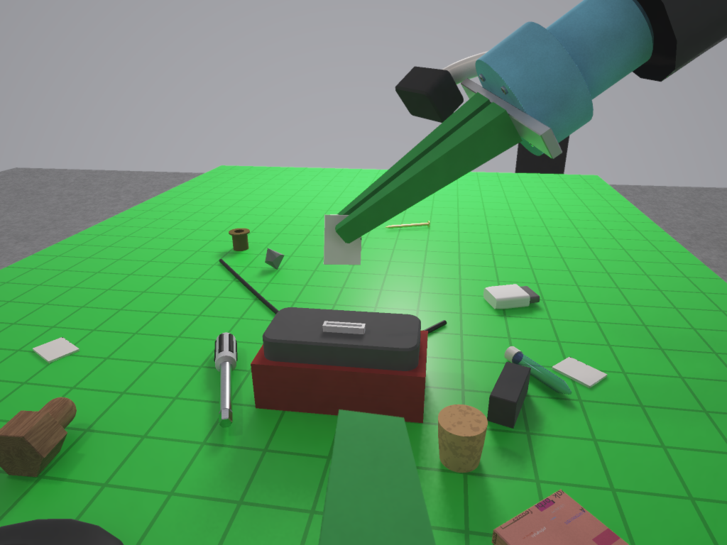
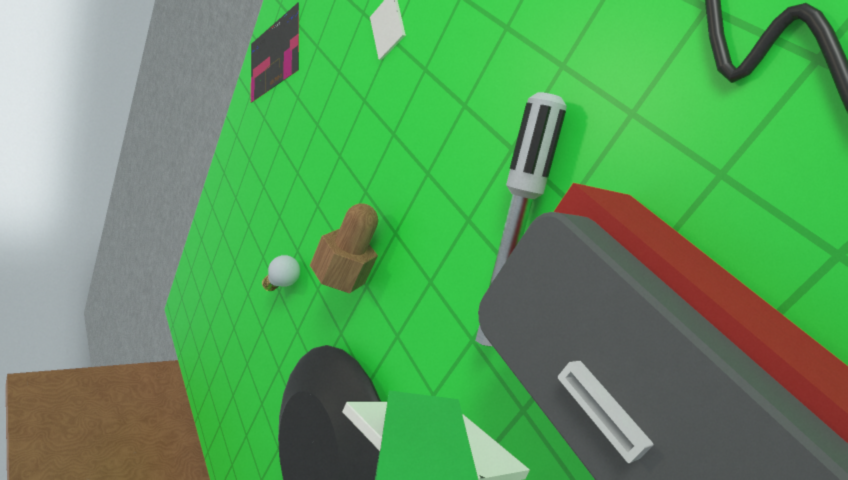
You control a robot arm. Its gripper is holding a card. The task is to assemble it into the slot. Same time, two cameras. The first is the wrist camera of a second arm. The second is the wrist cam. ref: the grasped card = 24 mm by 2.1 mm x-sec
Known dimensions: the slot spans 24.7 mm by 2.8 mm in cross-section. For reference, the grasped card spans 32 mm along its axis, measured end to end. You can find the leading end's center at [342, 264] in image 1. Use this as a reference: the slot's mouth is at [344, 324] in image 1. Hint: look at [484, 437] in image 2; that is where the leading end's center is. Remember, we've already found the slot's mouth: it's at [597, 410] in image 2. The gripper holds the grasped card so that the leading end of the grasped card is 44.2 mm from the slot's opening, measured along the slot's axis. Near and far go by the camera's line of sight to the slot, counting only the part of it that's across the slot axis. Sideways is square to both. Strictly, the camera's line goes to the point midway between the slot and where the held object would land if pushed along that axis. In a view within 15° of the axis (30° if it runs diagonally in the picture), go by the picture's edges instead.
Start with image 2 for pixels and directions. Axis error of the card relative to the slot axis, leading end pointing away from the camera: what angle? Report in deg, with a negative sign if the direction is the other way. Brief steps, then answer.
Leading end at [484, 437]
10 mm back along its center line: [457, 440]
If it were straight, that would be at [451, 446]
The difference has a component of 6.6 px closer to the camera
At about 3.3 px/mm, that's 6.6 / 3.3 = 2.0 mm
Its tail end leans asin(2.0 / 10) = 12° that way, so its leading end points farther from the camera
=> 12

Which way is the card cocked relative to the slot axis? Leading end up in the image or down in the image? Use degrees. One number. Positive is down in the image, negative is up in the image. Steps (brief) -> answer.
Leading end at [484, 437]
10 mm back along its center line: [457, 440]
If it were straight, that would be at [451, 446]
The difference has a component of 4.5 px up in the image
At about 5.25 px/mm, that's 4.5 / 5.25 = 0.9 mm
Its tail end leans asin(0.9 / 10) = 5° that way, so its leading end points down in the image
=> 5

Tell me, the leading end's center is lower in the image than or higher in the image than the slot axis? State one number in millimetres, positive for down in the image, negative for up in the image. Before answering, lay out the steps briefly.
Leading end at [484, 437], slot at [597, 410]
Gap along the axis ≈ 44.2 mm
Pushed straight in, it lands at [597, 408]
Its miss has a component of 1.2 px up in the image
Scale that way ≈ 4.01 px/mm
Offset = 1.2 / 4.01 = 0.3 mm
=> -0.3

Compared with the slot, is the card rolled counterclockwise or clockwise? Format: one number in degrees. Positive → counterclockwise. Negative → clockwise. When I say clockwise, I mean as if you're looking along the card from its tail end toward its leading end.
17
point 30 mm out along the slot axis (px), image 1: [343, 284]
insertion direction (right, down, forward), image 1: [0.01, 0.92, 0.39]
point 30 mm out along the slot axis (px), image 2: [526, 428]
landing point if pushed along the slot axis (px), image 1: [343, 324]
